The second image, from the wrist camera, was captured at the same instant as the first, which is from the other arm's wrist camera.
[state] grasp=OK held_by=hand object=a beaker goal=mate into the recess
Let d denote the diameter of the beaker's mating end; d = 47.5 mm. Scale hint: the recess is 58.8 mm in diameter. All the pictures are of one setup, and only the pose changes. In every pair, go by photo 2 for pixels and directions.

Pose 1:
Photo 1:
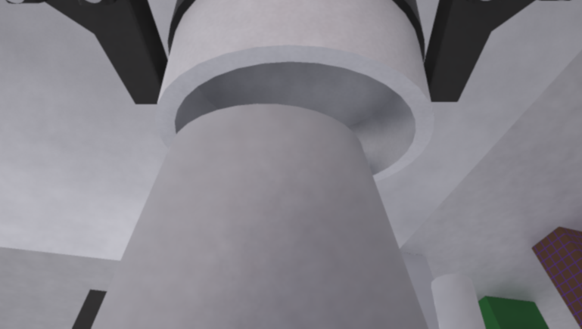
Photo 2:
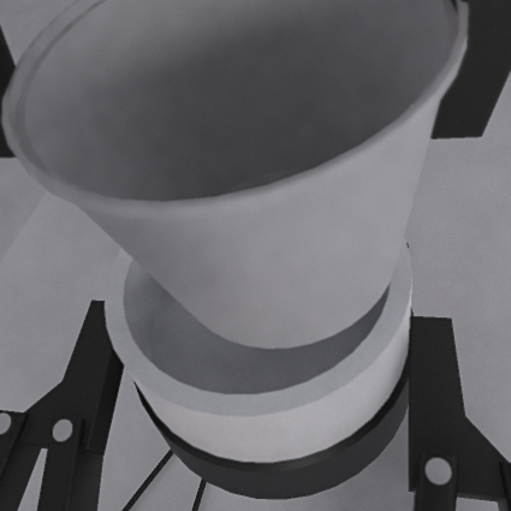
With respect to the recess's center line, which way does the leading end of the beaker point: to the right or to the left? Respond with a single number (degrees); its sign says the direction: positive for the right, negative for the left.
3
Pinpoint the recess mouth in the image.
[253, 269]

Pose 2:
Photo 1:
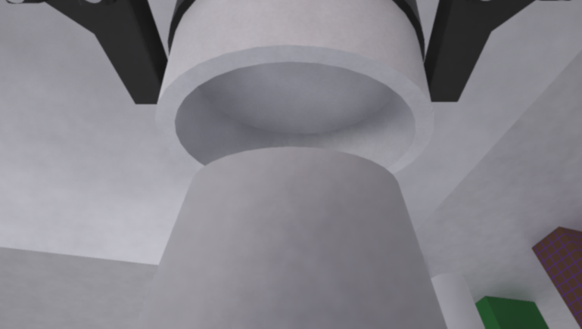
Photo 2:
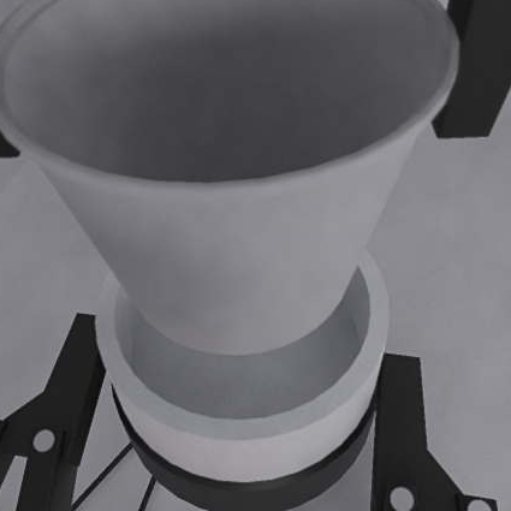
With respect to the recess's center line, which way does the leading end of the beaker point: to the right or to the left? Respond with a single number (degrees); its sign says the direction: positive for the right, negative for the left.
0
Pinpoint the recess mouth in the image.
[241, 298]

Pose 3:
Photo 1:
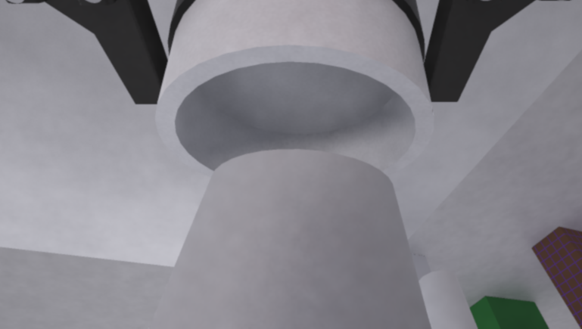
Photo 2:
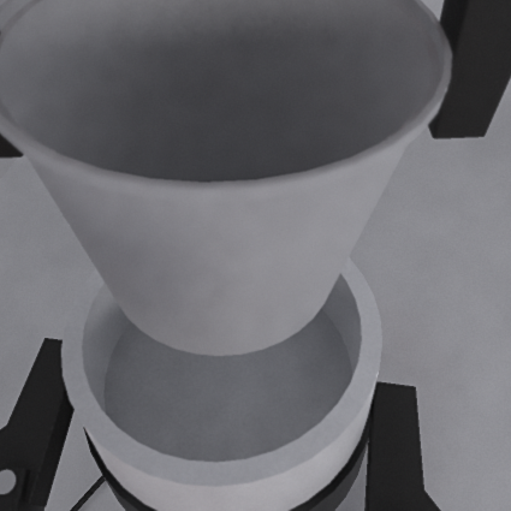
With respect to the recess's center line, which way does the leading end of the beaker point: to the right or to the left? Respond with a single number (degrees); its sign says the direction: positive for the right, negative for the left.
-3
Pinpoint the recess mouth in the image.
[221, 322]

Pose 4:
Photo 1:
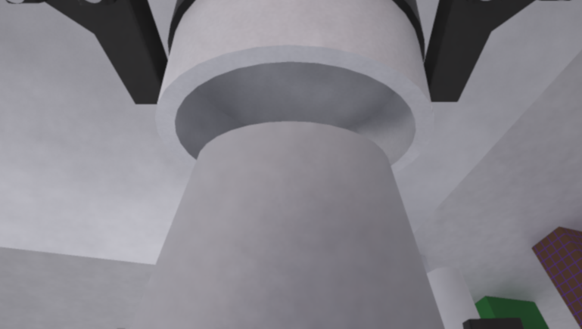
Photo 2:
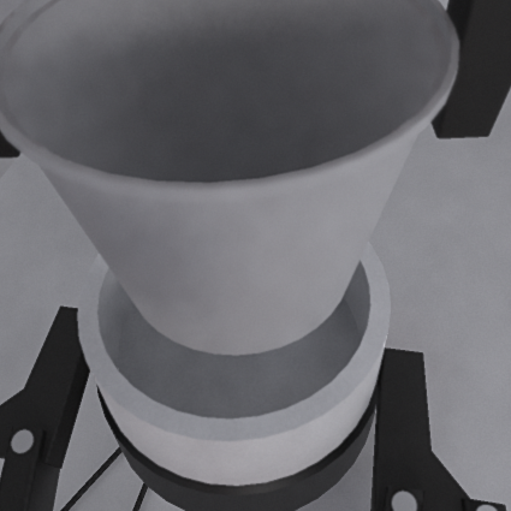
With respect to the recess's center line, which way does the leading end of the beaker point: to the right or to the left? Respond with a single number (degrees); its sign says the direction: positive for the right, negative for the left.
0
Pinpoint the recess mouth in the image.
[233, 289]
